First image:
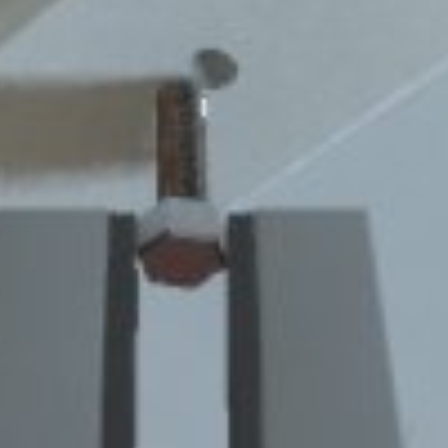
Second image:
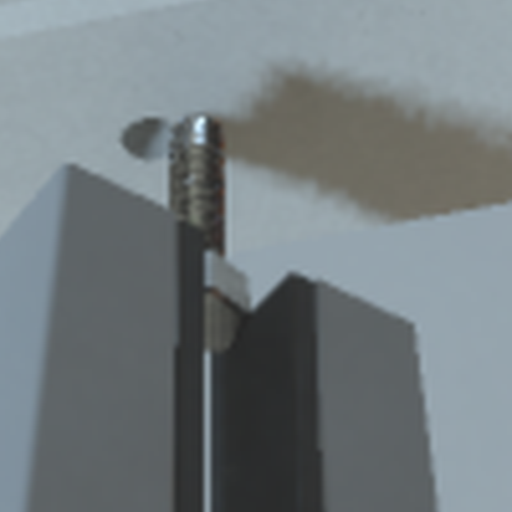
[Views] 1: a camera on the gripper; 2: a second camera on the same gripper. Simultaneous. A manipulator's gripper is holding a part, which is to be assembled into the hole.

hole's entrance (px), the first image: (210, 69)
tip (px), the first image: (182, 93)
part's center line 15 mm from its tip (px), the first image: (182, 227)
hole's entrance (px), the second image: (150, 139)
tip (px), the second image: (197, 132)
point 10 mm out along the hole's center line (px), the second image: (154, 241)
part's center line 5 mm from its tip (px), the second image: (197, 180)
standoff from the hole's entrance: 0 mm
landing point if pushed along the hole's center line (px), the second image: (197, 130)
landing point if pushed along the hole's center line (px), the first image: (182, 91)
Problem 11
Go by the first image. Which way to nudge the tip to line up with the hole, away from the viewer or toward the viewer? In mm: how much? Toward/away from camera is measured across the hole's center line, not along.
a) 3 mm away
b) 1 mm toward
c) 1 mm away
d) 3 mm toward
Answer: d
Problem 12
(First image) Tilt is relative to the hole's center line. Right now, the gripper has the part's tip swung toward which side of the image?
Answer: Left
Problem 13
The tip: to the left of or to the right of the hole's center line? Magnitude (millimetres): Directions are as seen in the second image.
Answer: right, 3 mm
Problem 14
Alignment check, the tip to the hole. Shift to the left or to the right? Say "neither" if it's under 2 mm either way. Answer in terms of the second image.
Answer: left
